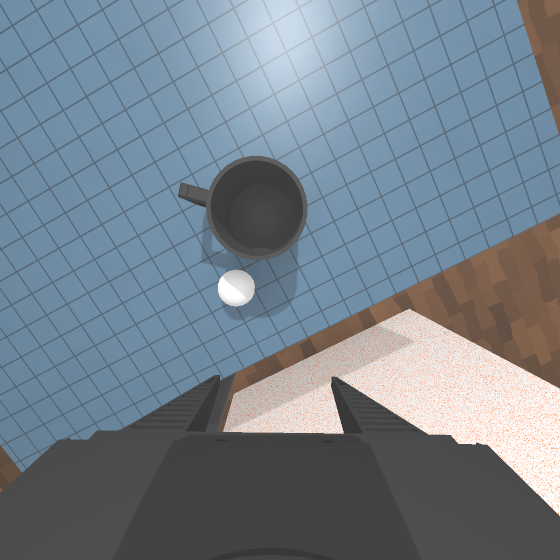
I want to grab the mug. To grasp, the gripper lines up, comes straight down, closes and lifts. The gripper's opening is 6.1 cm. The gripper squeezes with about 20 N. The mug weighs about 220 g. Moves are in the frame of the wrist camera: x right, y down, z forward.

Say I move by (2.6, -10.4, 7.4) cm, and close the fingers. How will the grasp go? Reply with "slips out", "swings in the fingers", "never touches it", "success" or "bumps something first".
success

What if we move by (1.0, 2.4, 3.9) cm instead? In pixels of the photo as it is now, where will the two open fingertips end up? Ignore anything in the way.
(247, 392) and (333, 393)

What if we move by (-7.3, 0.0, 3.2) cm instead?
(121, 361) and (212, 362)

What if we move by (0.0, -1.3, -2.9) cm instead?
(204, 376) and (344, 378)

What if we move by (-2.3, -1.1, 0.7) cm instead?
(183, 356) and (289, 357)
